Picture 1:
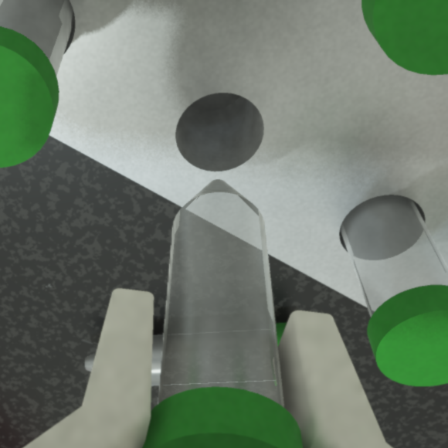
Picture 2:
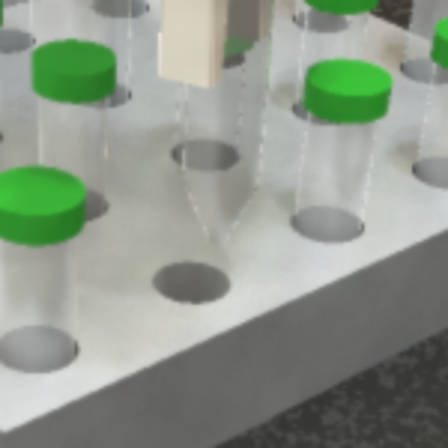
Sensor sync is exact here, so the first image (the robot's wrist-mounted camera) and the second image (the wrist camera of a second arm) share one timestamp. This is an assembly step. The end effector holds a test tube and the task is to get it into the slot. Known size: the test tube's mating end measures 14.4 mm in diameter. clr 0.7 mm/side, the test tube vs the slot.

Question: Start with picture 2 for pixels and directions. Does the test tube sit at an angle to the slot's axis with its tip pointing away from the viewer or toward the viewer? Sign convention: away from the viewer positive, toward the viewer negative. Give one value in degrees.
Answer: +3

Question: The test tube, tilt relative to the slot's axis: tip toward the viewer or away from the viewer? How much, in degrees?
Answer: 3 deg away

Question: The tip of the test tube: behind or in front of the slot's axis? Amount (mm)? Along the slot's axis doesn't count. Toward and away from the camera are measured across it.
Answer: 1.6 mm in front

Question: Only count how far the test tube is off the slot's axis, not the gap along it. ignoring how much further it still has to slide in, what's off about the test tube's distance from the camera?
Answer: it's too close

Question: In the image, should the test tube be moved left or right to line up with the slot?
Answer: Left

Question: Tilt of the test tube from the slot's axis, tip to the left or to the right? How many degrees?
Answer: 1 deg right

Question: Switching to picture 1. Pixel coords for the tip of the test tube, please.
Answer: [217, 188]

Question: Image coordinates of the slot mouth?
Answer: [219, 133]

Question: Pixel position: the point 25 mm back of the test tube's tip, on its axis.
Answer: [218, 279]

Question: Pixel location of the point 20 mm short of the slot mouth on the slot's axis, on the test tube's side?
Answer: [227, 193]

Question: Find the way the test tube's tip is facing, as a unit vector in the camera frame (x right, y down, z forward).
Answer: [0.16, -0.63, 0.76]

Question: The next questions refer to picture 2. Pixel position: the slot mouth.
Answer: [191, 282]

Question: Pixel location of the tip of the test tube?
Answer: [217, 239]

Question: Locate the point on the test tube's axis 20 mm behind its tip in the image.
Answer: [223, 146]

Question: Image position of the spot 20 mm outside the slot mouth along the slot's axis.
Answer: [198, 192]

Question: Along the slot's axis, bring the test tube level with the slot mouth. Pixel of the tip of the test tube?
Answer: [213, 288]

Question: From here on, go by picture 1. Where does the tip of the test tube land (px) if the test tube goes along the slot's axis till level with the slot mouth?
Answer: [214, 156]

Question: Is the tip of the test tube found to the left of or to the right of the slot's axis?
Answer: Left

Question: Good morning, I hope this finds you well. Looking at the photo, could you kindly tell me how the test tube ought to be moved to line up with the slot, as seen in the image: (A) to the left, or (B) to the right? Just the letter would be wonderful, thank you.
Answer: B

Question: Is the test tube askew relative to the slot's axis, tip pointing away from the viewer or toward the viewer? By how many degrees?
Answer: 1 deg away
